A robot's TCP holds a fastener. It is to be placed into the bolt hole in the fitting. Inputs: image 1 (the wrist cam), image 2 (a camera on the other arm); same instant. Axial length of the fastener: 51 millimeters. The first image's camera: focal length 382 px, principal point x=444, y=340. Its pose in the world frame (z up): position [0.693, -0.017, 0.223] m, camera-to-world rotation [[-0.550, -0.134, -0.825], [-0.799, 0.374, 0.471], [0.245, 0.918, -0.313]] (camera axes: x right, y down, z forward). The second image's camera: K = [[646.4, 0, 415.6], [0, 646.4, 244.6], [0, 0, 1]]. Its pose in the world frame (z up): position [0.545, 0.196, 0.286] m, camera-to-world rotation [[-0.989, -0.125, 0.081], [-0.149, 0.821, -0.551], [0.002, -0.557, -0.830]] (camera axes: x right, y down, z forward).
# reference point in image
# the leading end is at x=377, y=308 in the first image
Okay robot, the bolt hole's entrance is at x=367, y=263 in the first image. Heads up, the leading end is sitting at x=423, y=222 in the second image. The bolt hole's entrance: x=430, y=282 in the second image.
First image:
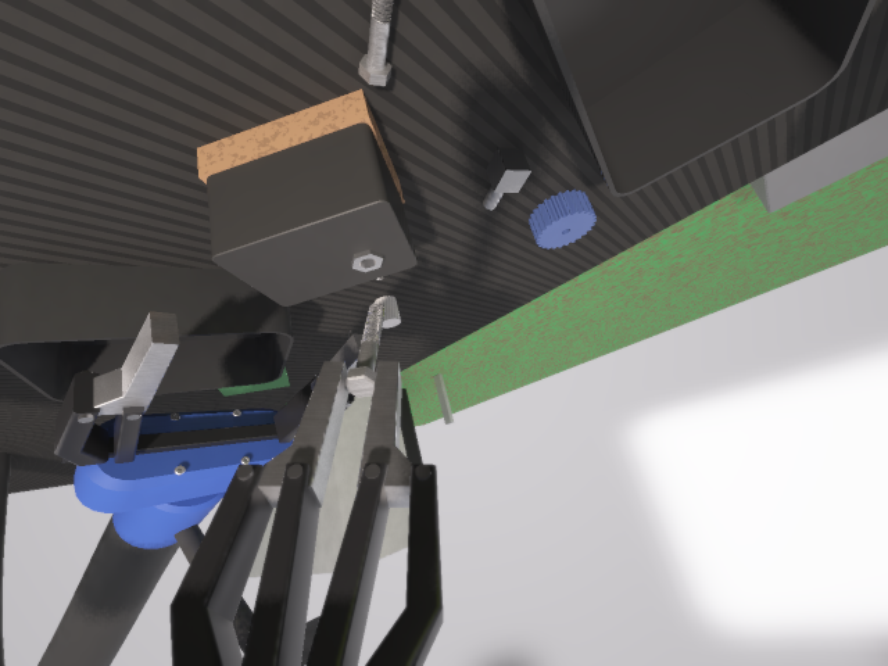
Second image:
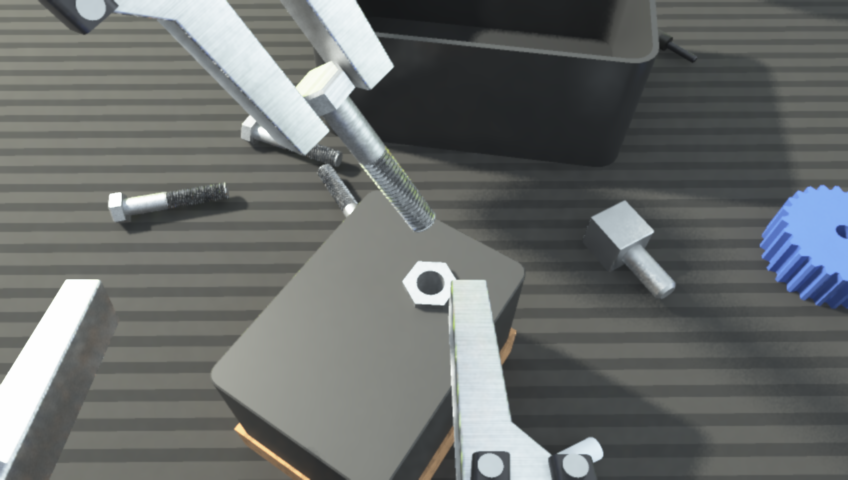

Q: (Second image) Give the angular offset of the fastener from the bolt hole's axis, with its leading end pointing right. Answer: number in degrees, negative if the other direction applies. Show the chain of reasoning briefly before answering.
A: Leading end at x=423, y=222
50 mm back along its center line: x=317, y=82
If it were straight, that would be at x=426, y=83
The difference has a component of 113.2 px left
At about 4.54 px/mm, that's 113.2 / 4.54 = 24.9 mm
Its back end leans asin(24.9 / 50) = 30° that way, so its leading end points right
Final answer: +30

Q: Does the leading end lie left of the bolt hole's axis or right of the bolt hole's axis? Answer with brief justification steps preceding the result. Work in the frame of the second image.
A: Leading end at x=423, y=222, bolt hole at x=430, y=282
Gap along the axis ≈ 28.4 mm
Pushed straight in, it lands at x=422, y=275
Its miss has a component of 8.2 px left
Scale that way ≈ 3.21 px/mm
Offset = 8.2 / 3.21 = 2.6 mm
Final answer: left

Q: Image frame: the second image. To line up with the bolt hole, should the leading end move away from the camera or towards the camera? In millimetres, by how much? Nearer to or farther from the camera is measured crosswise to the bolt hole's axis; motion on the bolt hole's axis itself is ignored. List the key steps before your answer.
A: The second image: leading end at x=423, y=222, bolt hole at x=430, y=282
The first image: leading end at x=377, y=308, bolt hole at x=367, y=263
Let g be the gap along the axis, d the offset away from the second image's camera, and s the offset to the right in the second image
s ≈ -2.6 mm
In the second image it looks 16.6 mm out along the axis: 0.51 g + 0.86 d + 0.01 s = 16.6
In the first image it looks 22.2 mm out along the axis: 0.85 g - 0.38 d + 0.37 s = 22.2
Solving: g = 28.4 mm, d = 2.5 mm
Final answer: towards, 2.5 mm

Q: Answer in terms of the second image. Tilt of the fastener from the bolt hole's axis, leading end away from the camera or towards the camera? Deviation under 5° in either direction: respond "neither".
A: towards
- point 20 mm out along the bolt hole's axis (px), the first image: x=375, y=297
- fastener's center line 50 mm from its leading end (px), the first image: x=361, y=386
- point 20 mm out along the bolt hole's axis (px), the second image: x=432, y=246
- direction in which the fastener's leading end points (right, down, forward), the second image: [0.49, 0.61, 0.62]
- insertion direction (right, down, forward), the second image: [0.00, 0.56, 0.83]
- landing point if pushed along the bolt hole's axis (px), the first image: x=367, y=259
